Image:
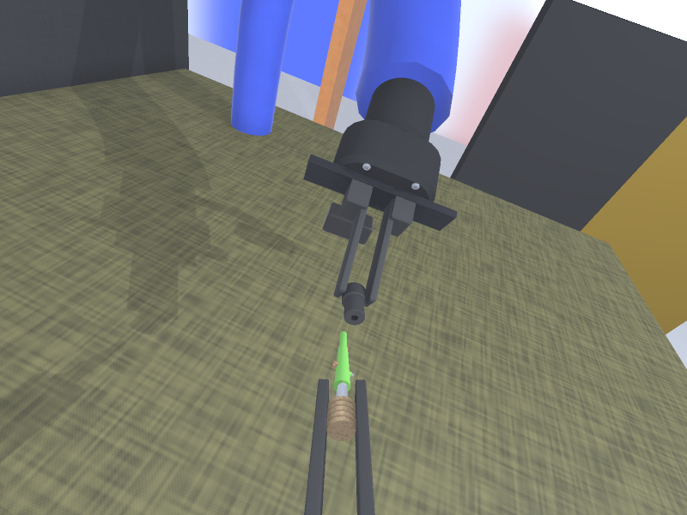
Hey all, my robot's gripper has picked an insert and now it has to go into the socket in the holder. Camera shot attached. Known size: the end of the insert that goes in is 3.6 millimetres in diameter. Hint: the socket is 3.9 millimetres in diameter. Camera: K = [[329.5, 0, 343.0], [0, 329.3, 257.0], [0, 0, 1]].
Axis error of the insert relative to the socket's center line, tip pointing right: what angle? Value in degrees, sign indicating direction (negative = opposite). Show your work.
Tip at (343, 334)
50 mm back along its center line: (341, 412)
If it were straight, that would be at (342, 427)
The difference has a component of 0.6 px left
At about 2.61 px/mm, that's 0.6 / 2.61 = 0.2 mm
Its back end leans asin(0.2 / 50) = 0° that way
=> 0
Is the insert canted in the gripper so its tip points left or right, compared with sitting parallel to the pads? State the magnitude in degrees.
0°
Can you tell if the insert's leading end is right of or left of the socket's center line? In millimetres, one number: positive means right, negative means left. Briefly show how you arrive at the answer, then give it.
Tip at (343, 334), socket at (354, 317)
Gap along the axis ≈ 11.6 mm
Pushed straight in, it lands at (343, 318)
Its miss has a component of 11.1 px left
Scale that way ≈ 1.83 px/mm
Offset = 11.1 / 1.83 = 6.1 mm
=> -6.1
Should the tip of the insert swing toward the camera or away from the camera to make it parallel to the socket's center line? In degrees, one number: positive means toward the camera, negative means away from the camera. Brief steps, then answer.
Tip at (343, 334)
50 mm back along its center line: (341, 412)
If it were straight, that would be at (342, 427)
The difference has a component of 13.4 px toward the camera
At about 1.54 px/mm, that's 13.4 / 1.54 = 8.7 mm
Its back end leans asin(8.7 / 50) = 10° that way, so its tip points away from the camera
=> 10
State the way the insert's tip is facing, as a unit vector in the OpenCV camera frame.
[0.01, -0.37, 0.93]
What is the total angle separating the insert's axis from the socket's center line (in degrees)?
10°
